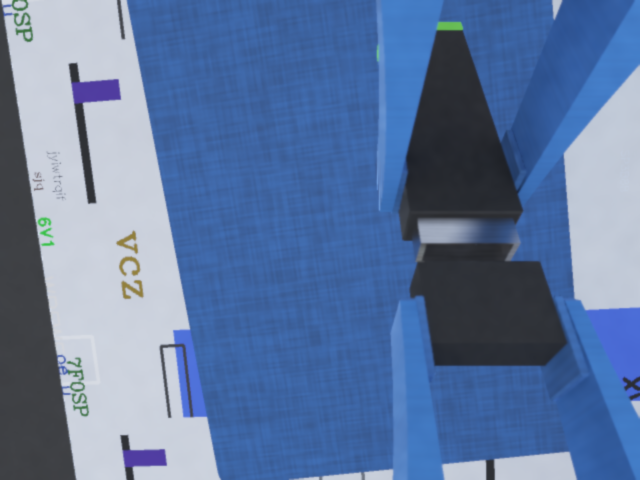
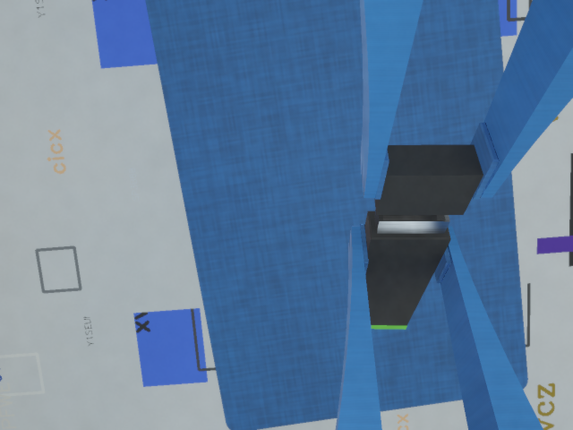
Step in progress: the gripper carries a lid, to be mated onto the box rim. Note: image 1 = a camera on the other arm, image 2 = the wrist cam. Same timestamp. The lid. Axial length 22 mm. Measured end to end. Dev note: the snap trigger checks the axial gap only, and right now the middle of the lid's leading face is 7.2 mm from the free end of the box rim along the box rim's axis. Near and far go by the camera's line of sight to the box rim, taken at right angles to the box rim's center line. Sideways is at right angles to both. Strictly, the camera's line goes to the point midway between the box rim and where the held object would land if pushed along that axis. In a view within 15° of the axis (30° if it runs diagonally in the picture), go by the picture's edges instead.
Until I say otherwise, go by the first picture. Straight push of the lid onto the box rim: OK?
Yes. It's lined up and straight, so push it straight on.
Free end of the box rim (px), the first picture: (466, 252)
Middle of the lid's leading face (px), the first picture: (471, 274)
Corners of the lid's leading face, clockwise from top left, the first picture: (417, 260), (539, 260), (521, 288), (409, 288)
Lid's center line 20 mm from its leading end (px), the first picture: (487, 345)
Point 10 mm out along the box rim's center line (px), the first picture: (473, 284)
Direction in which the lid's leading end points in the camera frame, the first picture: [0.00, -0.80, 0.60]
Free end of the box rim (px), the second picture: (412, 211)
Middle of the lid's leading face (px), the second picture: (416, 200)
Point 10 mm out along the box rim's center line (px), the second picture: (418, 195)
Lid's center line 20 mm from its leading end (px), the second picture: (428, 164)
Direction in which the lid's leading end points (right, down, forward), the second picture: [0.04, 0.59, 0.81]
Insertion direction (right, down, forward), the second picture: [0.04, 0.59, 0.81]
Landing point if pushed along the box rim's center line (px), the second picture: (412, 211)
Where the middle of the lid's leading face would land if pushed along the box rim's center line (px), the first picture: (466, 252)
